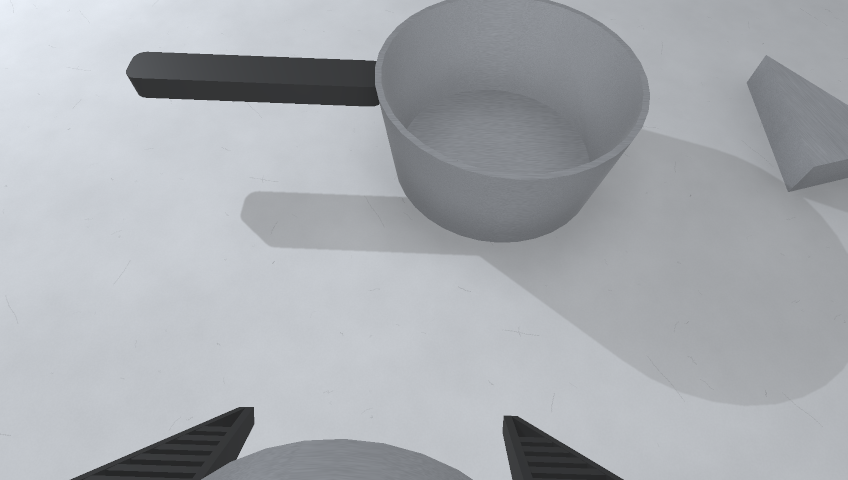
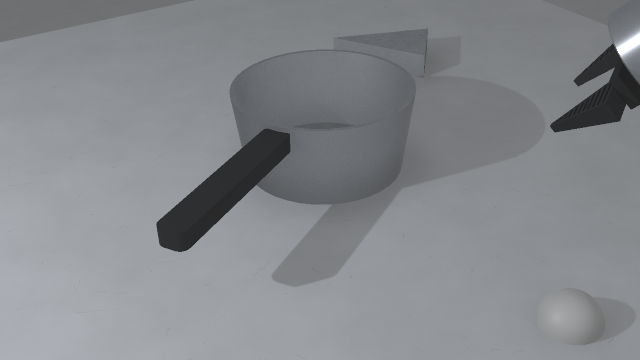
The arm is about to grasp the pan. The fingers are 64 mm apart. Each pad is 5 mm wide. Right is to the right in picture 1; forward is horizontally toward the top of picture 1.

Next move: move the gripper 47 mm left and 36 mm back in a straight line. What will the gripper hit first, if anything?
Nothing
